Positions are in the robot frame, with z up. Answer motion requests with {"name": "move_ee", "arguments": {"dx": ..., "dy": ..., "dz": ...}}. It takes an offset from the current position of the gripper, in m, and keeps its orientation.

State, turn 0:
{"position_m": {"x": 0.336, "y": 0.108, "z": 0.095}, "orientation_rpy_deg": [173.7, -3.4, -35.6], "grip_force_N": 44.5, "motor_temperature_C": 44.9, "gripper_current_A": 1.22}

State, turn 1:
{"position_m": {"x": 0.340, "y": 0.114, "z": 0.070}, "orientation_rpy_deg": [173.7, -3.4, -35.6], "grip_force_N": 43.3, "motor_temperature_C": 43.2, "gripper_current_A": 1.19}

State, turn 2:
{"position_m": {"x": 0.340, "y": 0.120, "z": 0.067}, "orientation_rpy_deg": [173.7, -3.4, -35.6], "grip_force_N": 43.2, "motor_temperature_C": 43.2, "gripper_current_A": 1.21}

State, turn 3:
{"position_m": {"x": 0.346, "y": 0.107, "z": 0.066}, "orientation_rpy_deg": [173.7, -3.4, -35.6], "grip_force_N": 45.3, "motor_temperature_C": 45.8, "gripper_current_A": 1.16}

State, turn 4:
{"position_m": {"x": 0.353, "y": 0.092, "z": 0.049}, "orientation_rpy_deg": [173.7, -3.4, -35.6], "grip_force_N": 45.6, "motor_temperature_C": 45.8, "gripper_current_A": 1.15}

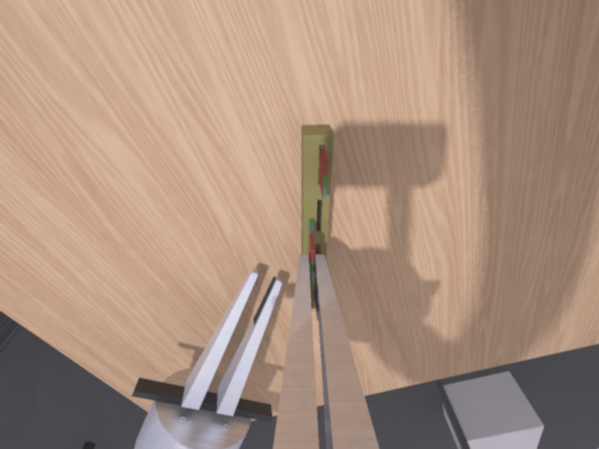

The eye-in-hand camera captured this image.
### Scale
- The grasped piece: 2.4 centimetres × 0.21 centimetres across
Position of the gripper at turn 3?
{"x": 0.346, "y": 0.107, "z": 0.066}

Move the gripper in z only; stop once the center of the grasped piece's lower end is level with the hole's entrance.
{"name": "move_ee", "arguments": {"dx": 0.000, "dy": 0.000, "dz": -0.005}}

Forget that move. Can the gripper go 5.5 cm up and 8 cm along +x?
{"name": "move_ee", "arguments": {"dx": 0.080, "dy": 0.000, "dz": 0.055}}

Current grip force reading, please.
45.6 N
